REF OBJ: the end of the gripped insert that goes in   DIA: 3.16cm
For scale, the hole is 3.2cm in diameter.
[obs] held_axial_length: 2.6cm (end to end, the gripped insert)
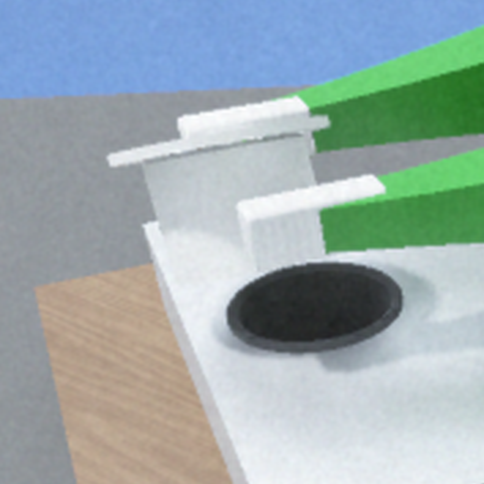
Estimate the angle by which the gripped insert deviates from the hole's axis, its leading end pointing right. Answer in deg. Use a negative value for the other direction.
4
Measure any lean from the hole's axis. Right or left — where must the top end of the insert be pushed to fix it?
It must be pushed to the right.
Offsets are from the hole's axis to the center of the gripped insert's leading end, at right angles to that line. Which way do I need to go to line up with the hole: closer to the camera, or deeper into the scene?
Deeper into the scene.
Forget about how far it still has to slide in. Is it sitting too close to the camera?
Yes
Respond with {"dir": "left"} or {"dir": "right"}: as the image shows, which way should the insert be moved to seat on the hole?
{"dir": "right"}
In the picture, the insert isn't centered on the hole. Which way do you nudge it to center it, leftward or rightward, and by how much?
Rightward, 10.6 mm
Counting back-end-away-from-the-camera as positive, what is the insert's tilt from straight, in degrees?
21 degrees
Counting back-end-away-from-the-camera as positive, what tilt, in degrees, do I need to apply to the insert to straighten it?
-21 degrees
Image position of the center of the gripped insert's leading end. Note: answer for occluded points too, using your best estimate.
(255, 267)
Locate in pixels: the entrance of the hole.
(314, 300)
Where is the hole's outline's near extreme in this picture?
(323, 337)
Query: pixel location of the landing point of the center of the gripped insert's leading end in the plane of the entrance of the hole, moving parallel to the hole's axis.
(264, 312)
